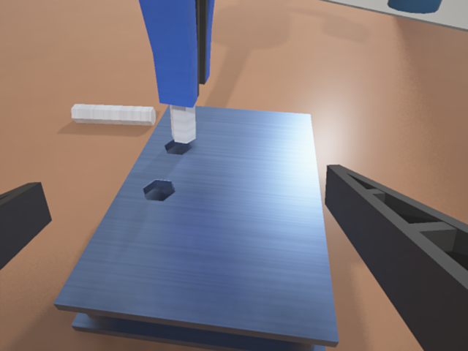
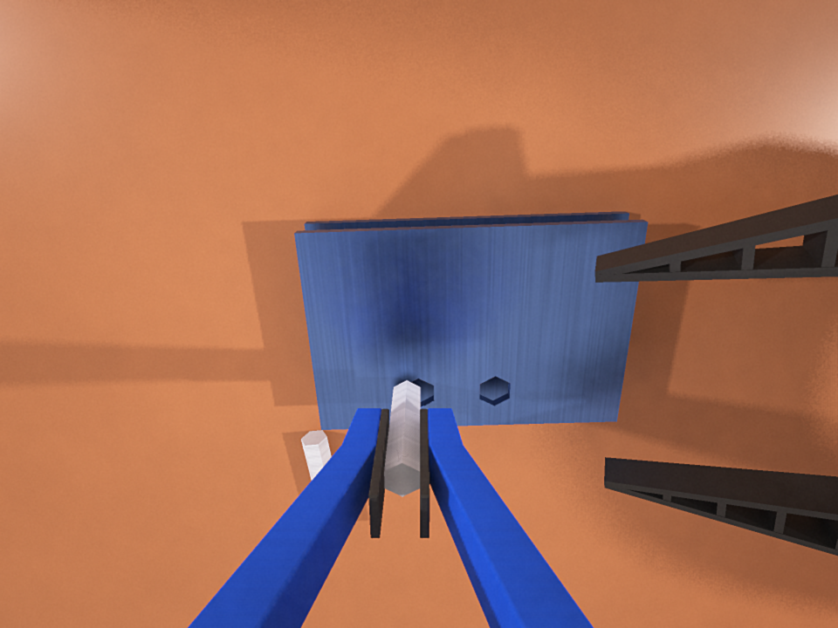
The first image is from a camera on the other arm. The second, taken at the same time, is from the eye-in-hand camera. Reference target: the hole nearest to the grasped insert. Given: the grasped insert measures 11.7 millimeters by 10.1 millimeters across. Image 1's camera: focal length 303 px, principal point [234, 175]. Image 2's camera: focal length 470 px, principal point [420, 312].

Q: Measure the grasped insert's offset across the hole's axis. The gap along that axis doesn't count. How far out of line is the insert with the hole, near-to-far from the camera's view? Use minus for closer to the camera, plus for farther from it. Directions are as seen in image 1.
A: +3.7 mm
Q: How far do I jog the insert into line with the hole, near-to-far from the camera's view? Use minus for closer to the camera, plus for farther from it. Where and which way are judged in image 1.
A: -3.7 mm
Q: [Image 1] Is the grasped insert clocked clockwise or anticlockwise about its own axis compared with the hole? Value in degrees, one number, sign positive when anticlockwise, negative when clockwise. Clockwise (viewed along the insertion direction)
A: -1.8
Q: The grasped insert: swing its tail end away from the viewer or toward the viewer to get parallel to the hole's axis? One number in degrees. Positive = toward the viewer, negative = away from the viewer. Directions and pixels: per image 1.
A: -1.0
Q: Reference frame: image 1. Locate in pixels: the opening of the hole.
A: [178, 146]
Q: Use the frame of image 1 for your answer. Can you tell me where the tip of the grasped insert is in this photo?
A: [183, 136]
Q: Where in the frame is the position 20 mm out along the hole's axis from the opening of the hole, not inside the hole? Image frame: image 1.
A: [173, 109]
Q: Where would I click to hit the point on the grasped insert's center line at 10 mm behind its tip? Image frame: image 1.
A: [183, 118]
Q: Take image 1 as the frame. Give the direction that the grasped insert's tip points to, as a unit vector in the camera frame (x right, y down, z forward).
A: [-0.08, 0.74, 0.67]
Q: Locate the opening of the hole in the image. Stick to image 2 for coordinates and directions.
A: [418, 393]
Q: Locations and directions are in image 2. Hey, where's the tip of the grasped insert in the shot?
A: [407, 394]
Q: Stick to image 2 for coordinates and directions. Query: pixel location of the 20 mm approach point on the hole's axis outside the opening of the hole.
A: [418, 424]
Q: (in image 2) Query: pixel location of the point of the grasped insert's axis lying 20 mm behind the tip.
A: [405, 422]
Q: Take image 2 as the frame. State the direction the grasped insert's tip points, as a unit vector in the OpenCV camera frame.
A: [0.00, -0.33, 0.94]
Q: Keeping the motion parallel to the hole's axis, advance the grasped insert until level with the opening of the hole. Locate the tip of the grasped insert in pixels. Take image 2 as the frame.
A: [407, 389]
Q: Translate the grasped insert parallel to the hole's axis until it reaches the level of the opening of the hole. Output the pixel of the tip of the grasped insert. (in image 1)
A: [184, 141]
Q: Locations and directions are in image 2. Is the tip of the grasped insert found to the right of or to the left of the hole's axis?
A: left
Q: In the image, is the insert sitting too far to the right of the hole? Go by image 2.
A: No
